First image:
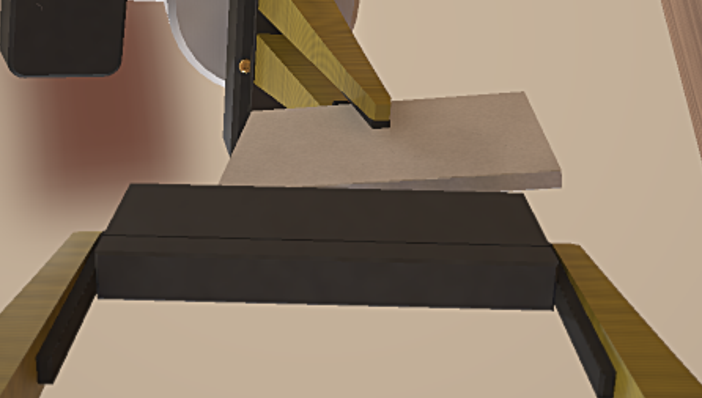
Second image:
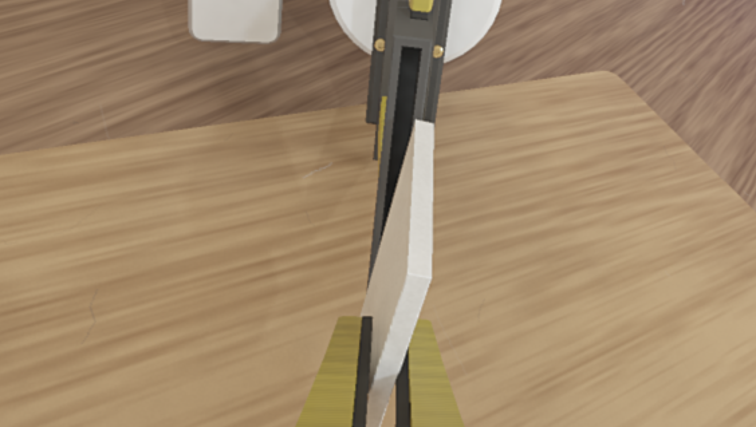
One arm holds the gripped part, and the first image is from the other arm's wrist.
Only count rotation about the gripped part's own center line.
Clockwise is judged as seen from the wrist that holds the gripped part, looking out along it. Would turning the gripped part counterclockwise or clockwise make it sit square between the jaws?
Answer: counterclockwise

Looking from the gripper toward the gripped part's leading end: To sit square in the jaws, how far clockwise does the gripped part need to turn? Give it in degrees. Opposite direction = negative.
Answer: -10

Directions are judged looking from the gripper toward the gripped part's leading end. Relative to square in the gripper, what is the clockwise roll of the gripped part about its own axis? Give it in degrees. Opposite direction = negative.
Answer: 10

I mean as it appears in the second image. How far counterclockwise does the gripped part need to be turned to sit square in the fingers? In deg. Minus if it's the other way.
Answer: 10
